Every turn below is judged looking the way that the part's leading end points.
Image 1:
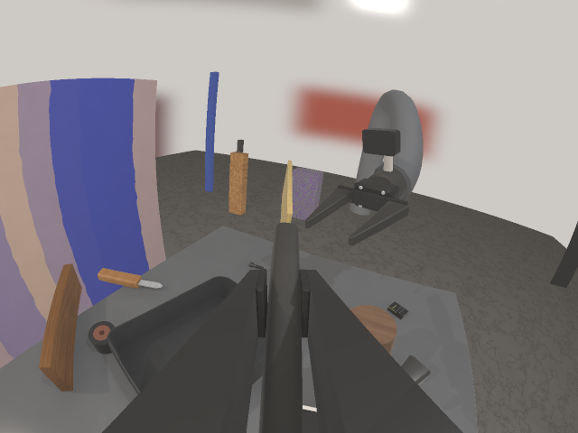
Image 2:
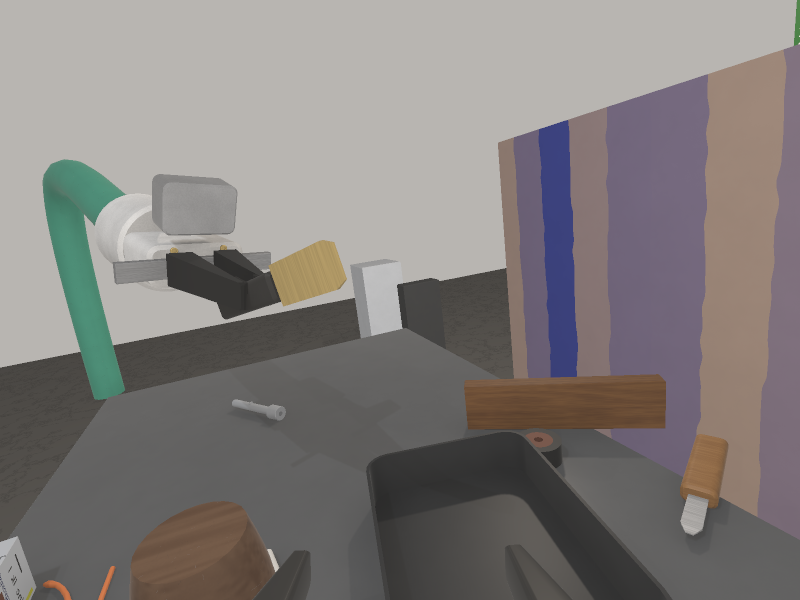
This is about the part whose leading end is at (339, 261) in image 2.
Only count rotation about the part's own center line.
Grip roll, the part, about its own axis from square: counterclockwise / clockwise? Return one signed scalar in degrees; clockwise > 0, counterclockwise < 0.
8

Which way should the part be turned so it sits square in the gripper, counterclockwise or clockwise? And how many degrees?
8° counterclockwise
